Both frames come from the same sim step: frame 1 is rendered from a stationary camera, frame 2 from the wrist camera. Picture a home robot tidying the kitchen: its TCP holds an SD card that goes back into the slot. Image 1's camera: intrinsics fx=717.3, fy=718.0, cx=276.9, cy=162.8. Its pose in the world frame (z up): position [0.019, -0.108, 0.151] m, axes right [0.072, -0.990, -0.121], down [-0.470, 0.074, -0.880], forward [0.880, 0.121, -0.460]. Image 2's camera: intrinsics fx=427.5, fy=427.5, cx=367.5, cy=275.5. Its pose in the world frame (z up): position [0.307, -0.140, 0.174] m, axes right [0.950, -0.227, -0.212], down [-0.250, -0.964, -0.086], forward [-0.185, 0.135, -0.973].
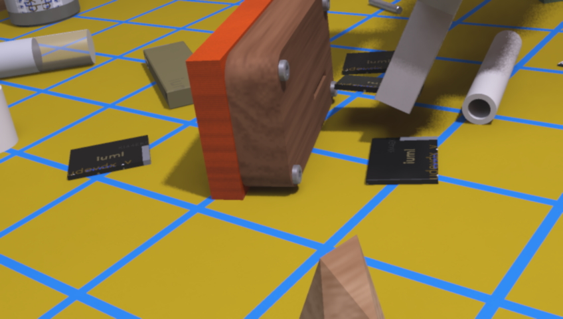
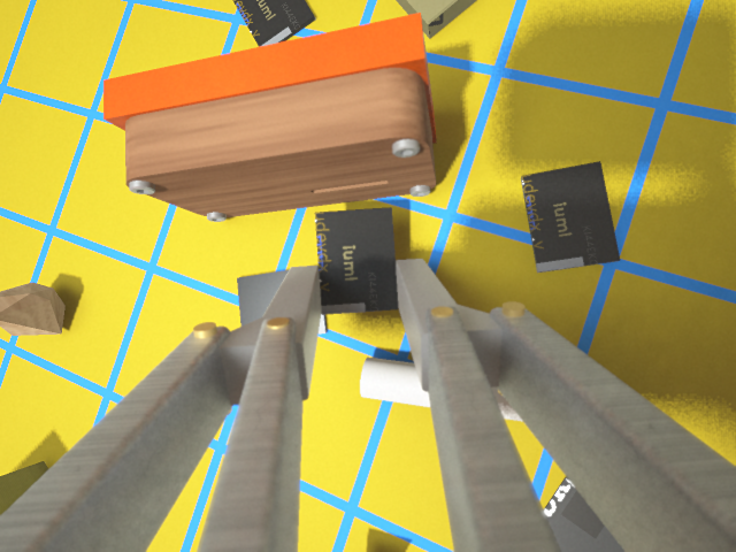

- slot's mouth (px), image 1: [320, 83]
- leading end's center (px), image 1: [339, 81]
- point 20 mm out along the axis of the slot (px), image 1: [370, 82]
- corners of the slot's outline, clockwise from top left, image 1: [325, 68], [326, 75], [314, 99], [313, 92]
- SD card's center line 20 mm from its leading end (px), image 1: [390, 86]
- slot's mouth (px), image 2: [349, 187]
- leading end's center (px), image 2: [353, 210]
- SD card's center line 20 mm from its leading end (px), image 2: [357, 273]
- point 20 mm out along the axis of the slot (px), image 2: [353, 249]
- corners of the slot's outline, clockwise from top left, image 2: [310, 190], [386, 180], [388, 183], [313, 193]
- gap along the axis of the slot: 0.76 cm
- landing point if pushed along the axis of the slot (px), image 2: [351, 186]
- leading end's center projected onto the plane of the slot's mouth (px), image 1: [320, 82]
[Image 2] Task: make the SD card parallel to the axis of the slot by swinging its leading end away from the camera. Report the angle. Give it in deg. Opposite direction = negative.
6
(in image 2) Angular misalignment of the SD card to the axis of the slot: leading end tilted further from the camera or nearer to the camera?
nearer
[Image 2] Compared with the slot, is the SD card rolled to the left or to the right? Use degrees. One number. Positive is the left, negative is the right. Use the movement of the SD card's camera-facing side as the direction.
-13
